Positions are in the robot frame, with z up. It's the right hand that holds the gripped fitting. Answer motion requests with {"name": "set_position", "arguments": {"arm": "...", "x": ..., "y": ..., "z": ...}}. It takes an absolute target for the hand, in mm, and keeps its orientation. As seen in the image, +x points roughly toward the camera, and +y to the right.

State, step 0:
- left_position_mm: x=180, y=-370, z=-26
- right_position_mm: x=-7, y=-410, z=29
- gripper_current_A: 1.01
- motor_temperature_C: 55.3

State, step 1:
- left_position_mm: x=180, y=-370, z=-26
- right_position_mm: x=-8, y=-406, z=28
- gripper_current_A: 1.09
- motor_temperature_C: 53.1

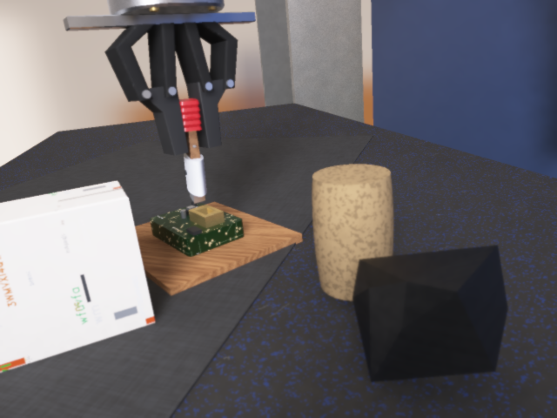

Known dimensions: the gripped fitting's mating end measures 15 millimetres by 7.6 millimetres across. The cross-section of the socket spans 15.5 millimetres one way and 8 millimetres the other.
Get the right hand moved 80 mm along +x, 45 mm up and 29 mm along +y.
{"name": "set_position", "arguments": {"arm": "right", "x": 72, "y": -377, "z": 73}}
